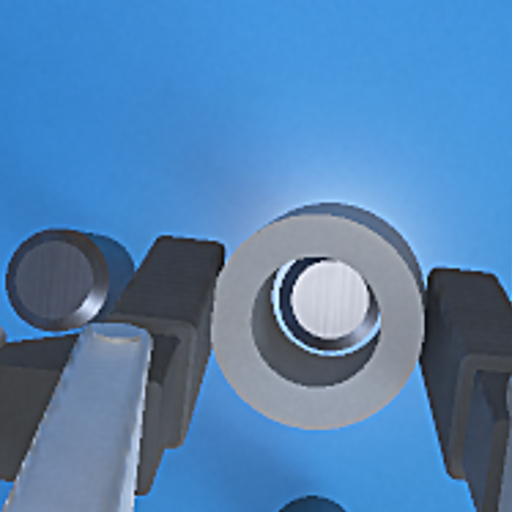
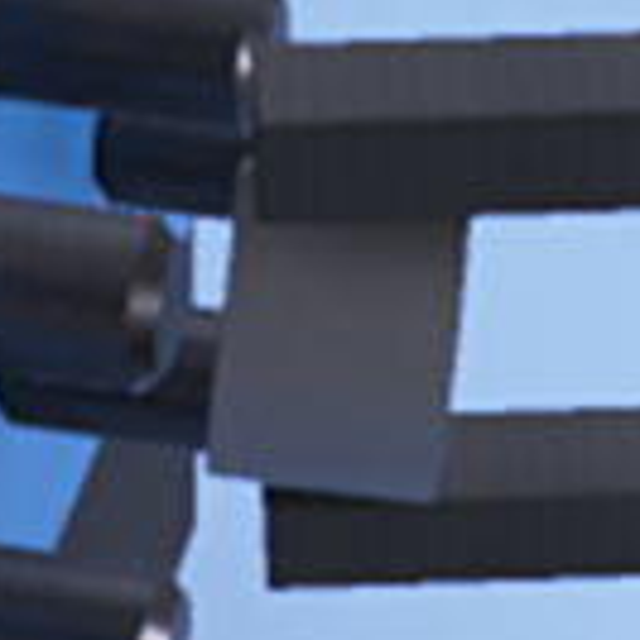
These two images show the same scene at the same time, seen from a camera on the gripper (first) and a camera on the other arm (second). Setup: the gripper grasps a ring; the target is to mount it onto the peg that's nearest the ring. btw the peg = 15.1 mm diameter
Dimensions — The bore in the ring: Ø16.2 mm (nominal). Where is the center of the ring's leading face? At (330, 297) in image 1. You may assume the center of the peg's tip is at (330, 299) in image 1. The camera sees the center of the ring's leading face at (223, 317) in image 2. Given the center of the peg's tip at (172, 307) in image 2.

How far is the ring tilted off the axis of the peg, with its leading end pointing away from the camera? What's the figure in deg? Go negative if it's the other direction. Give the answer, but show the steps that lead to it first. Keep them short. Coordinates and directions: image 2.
If it were straight, the ring would be seen about 79° from end-on
It's seen about 89° from end-on
Its rear end leans 89 - 79 = 10° away from the camera, so its leading end points towards the camera
Final answer: -10
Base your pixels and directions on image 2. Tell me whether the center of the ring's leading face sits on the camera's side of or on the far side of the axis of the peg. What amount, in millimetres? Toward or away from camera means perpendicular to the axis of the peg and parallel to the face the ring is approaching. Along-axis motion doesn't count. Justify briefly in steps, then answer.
Leading end at (223, 317), peg at (172, 307)
Gap along the axis ≈ 4.4 mm
Pushed straight on, it lands at (171, 310)
Its miss has a component of 0.5 px towards the camera
Scale that way ≈ 2.42 px/mm
Offset = 0.5 / 2.42 = 0.2 mm
Final answer: 0.2 mm to the camera's side
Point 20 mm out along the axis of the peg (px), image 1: (330, 302)
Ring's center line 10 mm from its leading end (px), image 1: (323, 309)
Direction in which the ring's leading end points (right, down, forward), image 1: [0.08, -0.01, 1.00]
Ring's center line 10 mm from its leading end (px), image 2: (343, 331)
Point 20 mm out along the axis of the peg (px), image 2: (408, 341)
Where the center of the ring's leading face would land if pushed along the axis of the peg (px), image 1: (330, 297)
